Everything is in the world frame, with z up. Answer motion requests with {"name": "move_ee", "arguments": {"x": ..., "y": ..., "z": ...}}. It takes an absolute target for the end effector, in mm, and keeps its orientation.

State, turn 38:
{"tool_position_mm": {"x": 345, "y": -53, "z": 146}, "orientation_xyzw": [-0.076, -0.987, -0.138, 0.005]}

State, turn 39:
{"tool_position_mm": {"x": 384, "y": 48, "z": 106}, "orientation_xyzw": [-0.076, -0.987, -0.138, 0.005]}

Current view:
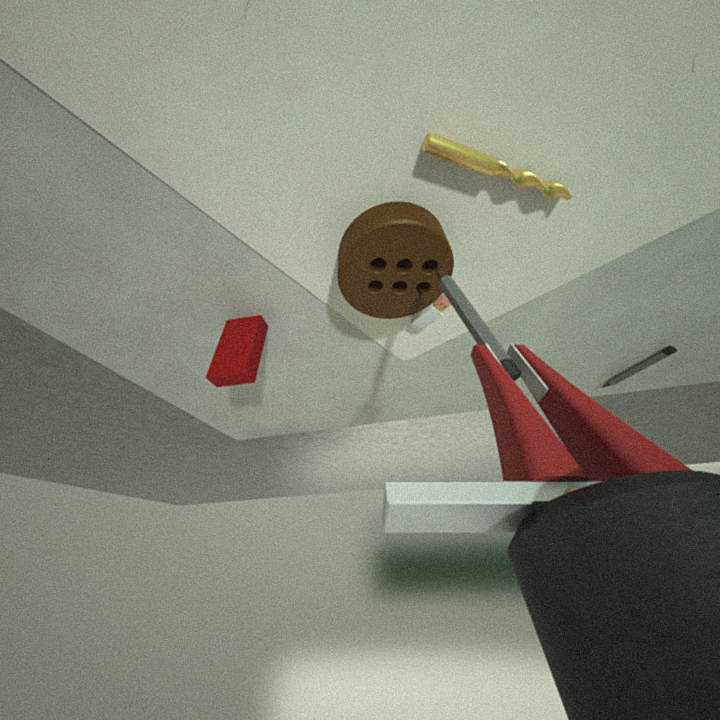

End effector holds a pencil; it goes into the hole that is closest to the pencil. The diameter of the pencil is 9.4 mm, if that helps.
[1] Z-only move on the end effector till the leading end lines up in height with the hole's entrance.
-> {"name": "move_ee", "arguments": {"x": 384, "y": 48, "z": 98}}
